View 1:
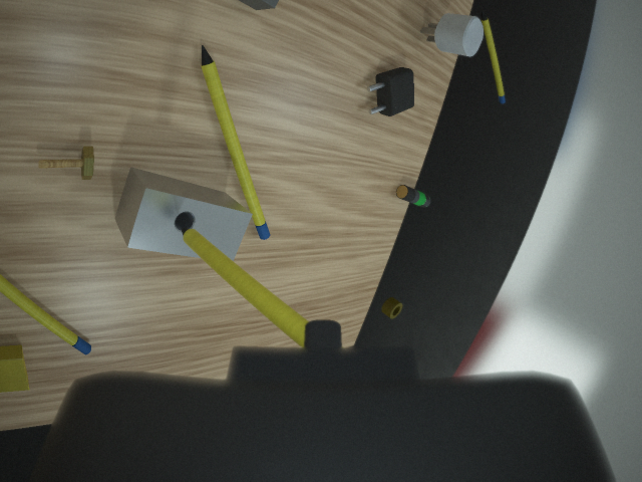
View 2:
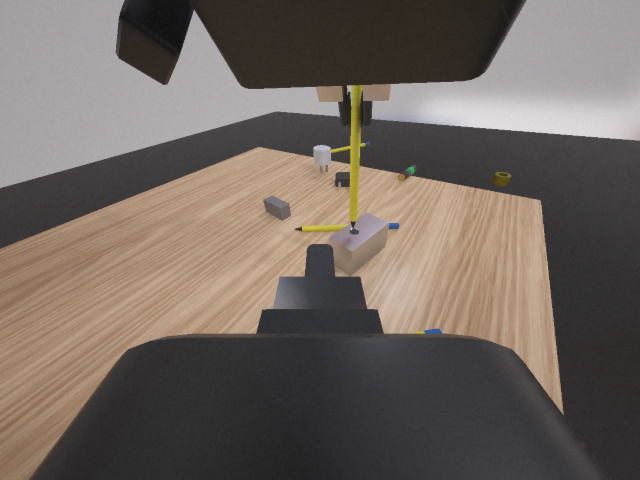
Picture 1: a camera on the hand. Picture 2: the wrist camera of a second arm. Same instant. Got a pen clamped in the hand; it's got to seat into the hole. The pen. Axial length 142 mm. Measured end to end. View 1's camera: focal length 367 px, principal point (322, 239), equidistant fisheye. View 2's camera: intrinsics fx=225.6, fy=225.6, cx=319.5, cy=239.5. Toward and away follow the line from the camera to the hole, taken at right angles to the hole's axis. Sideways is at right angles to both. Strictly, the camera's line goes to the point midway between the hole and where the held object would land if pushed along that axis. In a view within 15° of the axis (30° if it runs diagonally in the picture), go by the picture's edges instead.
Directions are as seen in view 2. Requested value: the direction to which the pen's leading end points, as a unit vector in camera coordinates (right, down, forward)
[0.06, 0.82, 0.57]

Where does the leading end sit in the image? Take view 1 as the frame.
(181, 228)

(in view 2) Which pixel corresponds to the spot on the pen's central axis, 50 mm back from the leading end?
(354, 183)

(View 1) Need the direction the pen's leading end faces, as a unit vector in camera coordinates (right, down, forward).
[-0.69, -0.39, 0.61]

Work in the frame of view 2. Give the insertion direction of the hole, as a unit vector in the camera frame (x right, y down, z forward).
[0.05, 0.77, 0.63]

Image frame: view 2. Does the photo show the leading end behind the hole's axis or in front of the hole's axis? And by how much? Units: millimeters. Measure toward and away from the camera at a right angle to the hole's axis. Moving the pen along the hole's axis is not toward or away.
In front, 4 mm

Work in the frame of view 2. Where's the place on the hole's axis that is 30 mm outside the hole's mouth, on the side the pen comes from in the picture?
(355, 207)

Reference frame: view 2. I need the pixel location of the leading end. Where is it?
(352, 228)

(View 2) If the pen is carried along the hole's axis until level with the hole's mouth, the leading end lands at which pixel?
(352, 233)

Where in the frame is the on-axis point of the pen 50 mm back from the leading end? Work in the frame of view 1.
(231, 273)

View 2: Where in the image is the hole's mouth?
(354, 231)

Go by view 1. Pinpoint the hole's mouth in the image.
(184, 222)

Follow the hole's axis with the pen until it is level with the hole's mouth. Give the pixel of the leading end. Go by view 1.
(177, 222)

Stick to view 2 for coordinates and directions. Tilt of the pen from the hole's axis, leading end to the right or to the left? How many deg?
Right, 1.1 degrees

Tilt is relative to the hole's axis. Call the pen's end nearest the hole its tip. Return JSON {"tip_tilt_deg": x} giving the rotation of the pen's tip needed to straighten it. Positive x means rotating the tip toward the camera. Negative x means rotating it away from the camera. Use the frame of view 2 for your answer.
{"tip_tilt_deg": -4.5}

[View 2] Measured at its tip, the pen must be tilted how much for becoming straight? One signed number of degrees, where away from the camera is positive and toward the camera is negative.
+4.5°

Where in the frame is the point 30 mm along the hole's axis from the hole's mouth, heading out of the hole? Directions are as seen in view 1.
(207, 248)
